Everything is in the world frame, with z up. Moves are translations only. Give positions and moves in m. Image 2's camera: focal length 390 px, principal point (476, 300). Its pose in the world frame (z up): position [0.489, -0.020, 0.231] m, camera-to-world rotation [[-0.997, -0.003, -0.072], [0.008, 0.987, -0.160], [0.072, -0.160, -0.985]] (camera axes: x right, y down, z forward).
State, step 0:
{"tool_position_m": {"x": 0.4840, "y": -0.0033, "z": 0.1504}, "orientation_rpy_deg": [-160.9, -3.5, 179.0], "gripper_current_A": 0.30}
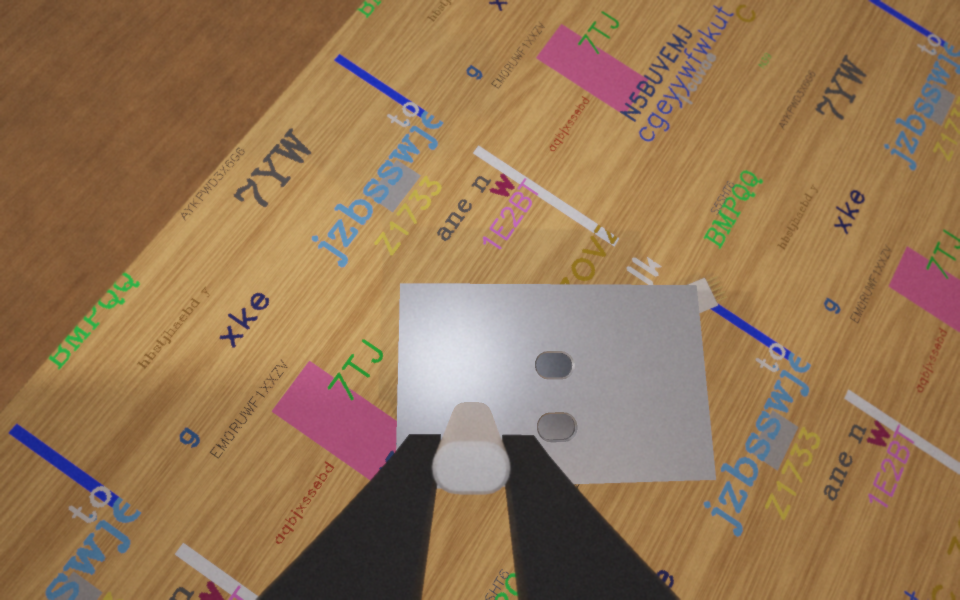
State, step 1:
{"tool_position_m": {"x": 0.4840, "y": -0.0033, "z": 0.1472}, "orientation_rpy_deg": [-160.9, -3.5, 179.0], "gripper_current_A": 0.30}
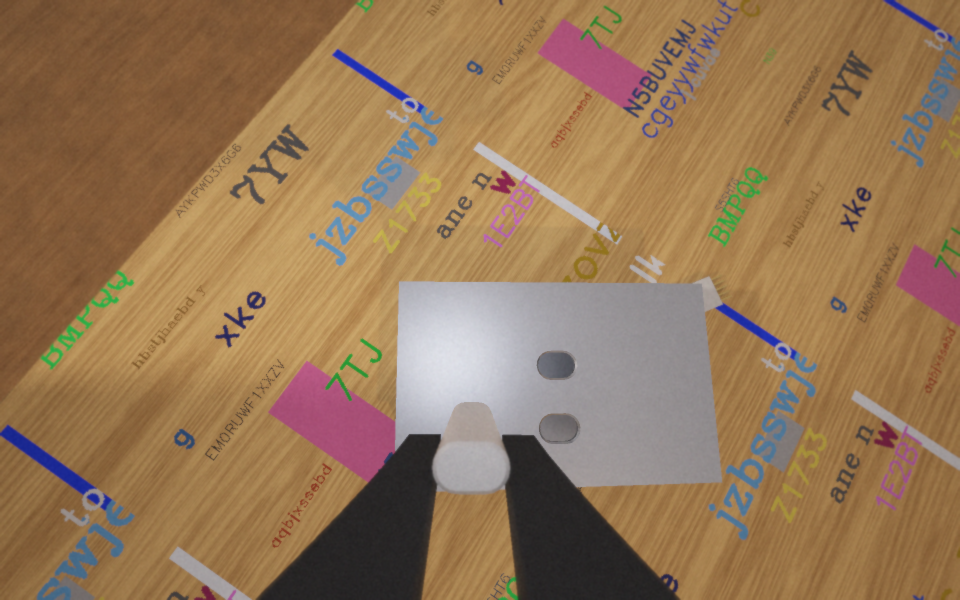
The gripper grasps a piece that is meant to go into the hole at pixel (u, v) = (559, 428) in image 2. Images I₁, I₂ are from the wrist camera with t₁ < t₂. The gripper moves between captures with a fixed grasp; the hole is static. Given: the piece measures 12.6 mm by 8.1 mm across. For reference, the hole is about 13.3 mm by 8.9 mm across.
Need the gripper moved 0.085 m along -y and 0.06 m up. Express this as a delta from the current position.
{"x": 0.0000, "y": -0.0850, "z": 0.0600}

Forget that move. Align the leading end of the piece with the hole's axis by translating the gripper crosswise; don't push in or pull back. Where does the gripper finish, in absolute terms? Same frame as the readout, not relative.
{"x": 0.4533, "y": 0.0029, "z": 0.1472}

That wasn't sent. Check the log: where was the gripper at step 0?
{"x": 0.4840, "y": -0.0033, "z": 0.1504}
